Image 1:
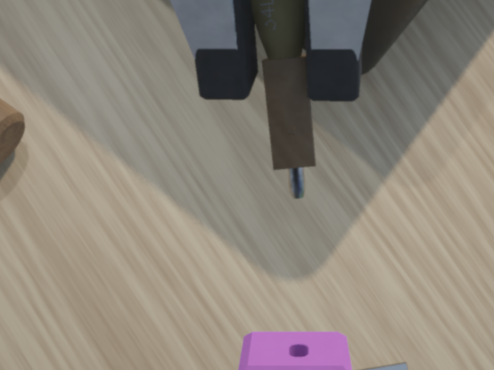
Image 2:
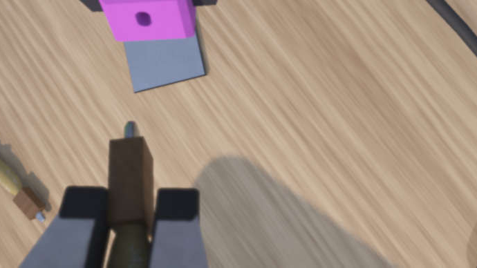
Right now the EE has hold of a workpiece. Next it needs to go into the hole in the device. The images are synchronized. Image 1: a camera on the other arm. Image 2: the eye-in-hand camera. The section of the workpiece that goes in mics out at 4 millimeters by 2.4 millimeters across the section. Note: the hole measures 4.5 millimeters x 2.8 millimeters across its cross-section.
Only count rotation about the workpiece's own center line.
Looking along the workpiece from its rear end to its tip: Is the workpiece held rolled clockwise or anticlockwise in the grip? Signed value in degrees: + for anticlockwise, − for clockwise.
7
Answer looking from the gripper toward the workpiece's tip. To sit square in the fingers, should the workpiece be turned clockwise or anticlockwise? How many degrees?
7° clockwise
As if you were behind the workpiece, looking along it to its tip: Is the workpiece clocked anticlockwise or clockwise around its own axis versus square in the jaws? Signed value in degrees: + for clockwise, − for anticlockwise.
-7
